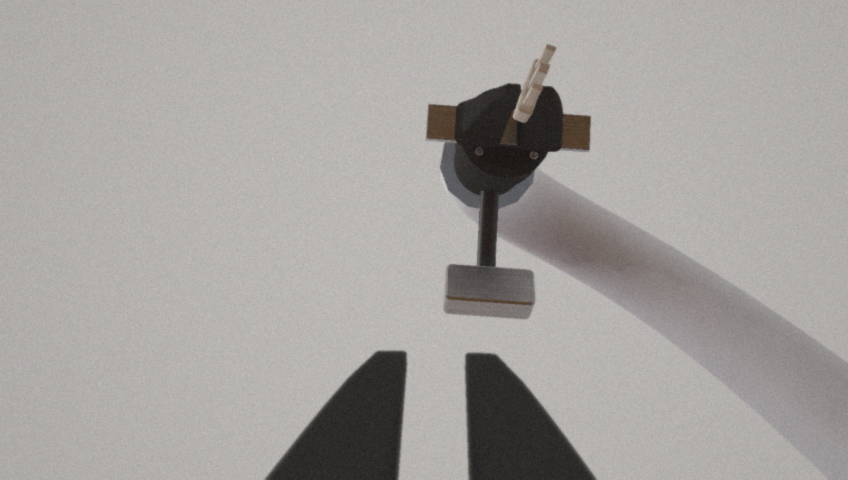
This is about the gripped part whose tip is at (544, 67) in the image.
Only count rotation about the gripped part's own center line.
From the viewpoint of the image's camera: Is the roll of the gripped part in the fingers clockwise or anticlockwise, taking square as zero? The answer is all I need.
Clockwise
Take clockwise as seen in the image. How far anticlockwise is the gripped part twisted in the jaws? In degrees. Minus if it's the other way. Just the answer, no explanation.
-16
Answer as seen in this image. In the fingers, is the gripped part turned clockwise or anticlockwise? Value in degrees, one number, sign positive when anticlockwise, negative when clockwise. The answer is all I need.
-16
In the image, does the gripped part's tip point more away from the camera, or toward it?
Toward
